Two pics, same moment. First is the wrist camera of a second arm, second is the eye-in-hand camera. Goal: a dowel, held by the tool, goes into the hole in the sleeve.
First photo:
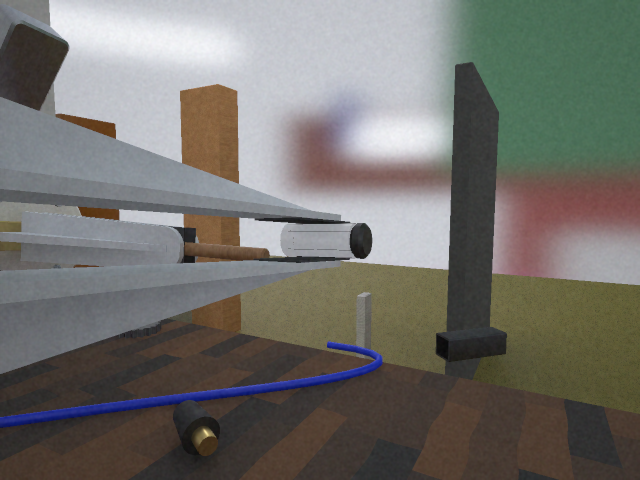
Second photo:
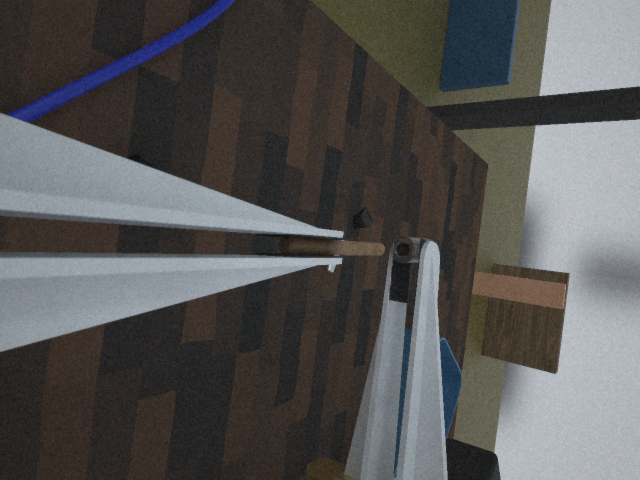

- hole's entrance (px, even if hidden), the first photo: (288, 240)
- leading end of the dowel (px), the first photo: (266, 255)
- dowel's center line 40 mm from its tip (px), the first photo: (194, 249)
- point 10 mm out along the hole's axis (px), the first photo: (268, 239)
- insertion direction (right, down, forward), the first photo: [0.90, 0.01, -0.44]
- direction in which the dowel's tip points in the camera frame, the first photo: [0.90, 0.05, -0.44]
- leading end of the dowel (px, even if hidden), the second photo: (379, 249)
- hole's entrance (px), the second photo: (402, 249)
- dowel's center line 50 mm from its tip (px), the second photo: (320, 246)
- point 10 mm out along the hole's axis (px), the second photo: (392, 249)
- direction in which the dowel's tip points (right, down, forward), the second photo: [0.58, 0.04, 0.81]
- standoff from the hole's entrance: 10.7 mm
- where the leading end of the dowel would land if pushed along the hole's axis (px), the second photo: (390, 249)
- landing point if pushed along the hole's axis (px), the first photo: (288, 256)

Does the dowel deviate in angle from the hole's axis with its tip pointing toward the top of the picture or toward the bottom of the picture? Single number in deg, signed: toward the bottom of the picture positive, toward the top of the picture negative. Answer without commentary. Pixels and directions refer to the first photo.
+3

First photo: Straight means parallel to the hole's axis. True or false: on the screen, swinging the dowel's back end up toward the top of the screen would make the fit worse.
True

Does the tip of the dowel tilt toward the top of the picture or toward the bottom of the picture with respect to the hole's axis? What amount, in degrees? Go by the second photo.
0°
